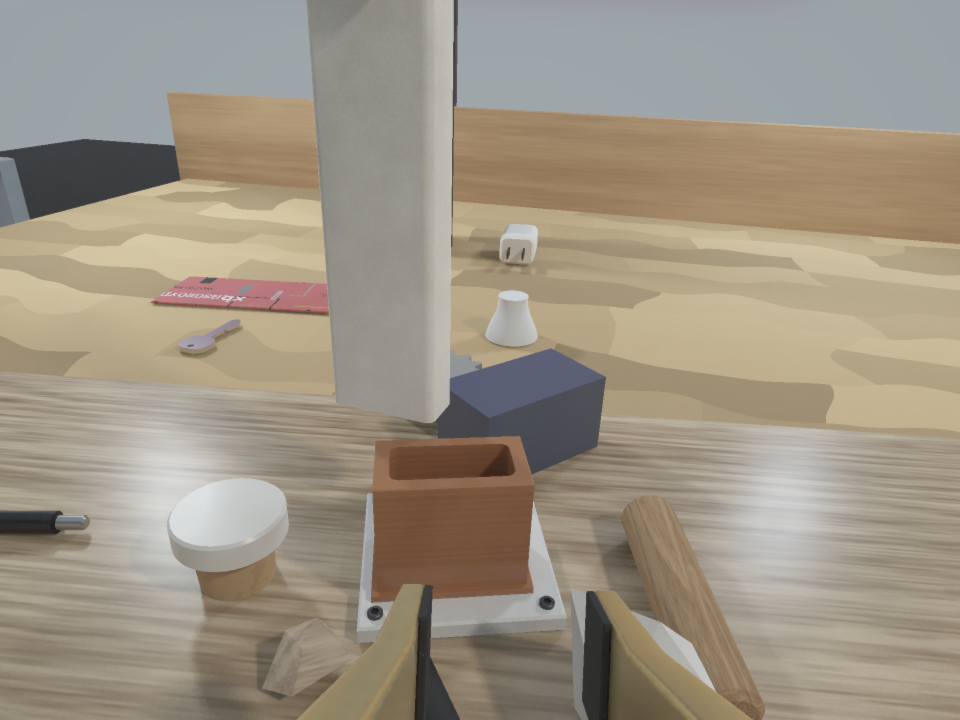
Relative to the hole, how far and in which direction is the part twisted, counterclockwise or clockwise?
It's twisted 26° clockwise.

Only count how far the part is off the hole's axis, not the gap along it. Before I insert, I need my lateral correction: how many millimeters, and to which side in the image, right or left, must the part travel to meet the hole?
19.8 mm, right

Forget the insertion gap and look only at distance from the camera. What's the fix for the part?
Move it toward the camera.

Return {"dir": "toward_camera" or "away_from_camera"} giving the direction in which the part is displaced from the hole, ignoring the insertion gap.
{"dir": "away_from_camera"}
